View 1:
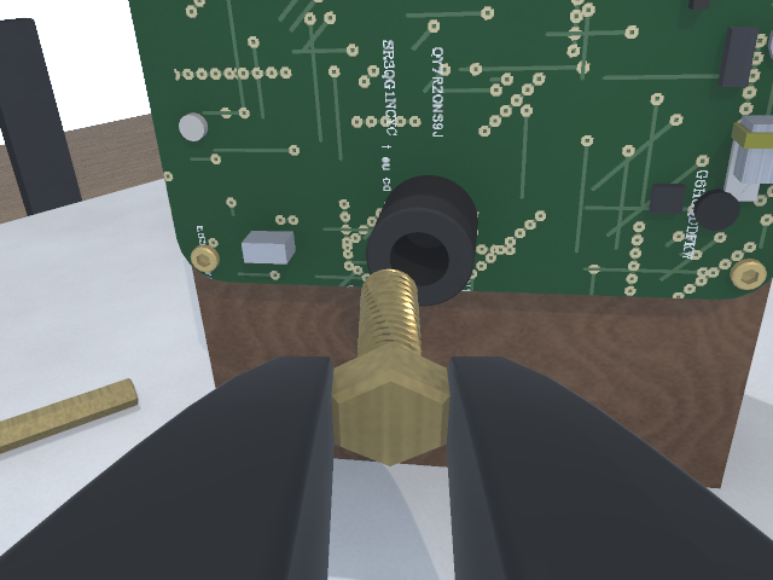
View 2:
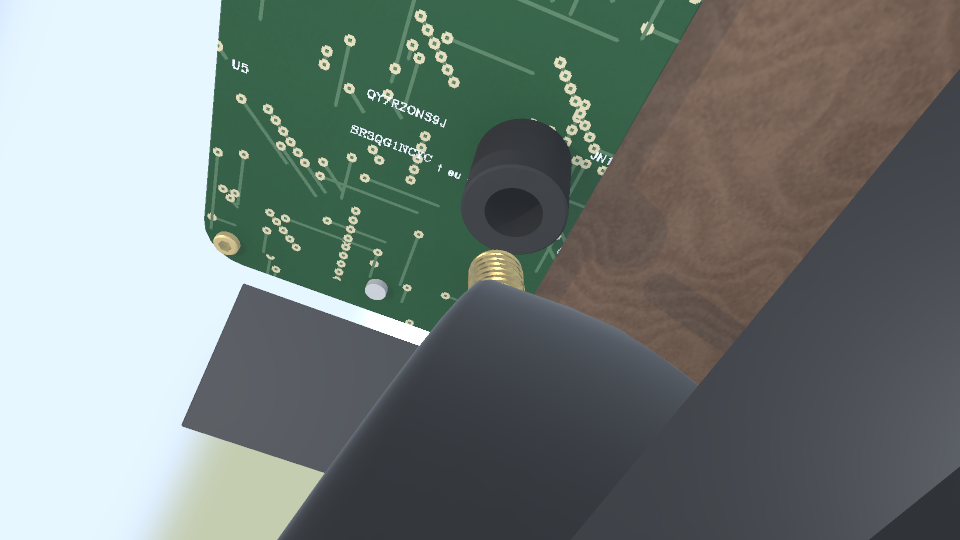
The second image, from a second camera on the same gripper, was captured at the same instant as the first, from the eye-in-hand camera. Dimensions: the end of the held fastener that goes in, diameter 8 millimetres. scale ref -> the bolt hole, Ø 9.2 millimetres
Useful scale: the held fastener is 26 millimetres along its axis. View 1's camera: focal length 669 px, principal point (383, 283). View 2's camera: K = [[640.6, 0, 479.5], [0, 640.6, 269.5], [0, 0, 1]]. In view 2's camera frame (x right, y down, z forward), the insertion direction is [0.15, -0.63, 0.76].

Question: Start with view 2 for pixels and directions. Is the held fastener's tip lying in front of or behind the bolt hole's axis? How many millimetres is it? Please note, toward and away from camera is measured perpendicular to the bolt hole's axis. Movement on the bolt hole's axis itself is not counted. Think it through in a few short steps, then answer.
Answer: View 2: leading end at (495, 271), bolt hole at (513, 213)
View 1: leading end at (389, 291), bolt hole at (419, 259)
Let g be the gap along the axis, d the offset away from view 2's camera, and s the offset to the right in view 2
s ≈ -1.0 mm
In view 2 it looks 8.8 mm out along the axis: 0.57 g + 0.82 d + 0.01 s = 8.8
In view 1 it looks -2.9 mm across the axis (right is positive): -0.89 d + 0.45 s = -2.9
Solving: g = 11.5 mm, d = 2.8 mm
=> 2.8 mm behind
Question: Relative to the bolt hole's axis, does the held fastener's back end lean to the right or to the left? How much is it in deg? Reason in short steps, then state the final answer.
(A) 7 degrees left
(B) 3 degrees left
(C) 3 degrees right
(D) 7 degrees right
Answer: Leading end at (495, 271)
10 mm back along its center line: (497, 313)
If it were straight, that would be at (486, 319)
The difference has a component of 9.7 px to the right
At about 7.56 px/mm, that's 9.7 / 7.56 = 1.3 mm
Its back end leans asin(1.3 / 10) = 7° that way, so its leading end points to the left
=> D
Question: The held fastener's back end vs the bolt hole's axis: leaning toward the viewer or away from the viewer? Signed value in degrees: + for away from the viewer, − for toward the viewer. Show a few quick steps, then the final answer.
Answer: If it were straight, the held fastener would be seen about 40° from end-on
It's seen about 33° from end-on
Its back end leans 40 - 33 = 7° toward the viewer, so its leading end points away from the viewer
=> -7
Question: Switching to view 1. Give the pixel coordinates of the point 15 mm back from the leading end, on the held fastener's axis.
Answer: (389, 360)
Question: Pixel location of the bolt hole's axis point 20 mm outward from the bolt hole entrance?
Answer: (401, 326)
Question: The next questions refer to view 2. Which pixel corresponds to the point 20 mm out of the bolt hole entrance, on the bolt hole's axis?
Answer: (497, 298)
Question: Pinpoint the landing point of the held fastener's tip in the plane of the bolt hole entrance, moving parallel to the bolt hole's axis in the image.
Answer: (504, 226)
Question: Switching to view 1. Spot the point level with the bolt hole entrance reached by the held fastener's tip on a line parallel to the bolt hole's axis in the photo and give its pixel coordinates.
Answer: (400, 257)
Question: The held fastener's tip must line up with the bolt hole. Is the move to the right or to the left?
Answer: right
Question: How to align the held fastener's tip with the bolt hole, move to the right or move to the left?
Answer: right
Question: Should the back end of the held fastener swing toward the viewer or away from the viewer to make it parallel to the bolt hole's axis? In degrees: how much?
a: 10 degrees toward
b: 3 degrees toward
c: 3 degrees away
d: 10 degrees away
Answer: b
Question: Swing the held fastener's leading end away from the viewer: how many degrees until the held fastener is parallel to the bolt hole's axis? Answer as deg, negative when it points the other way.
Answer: +3
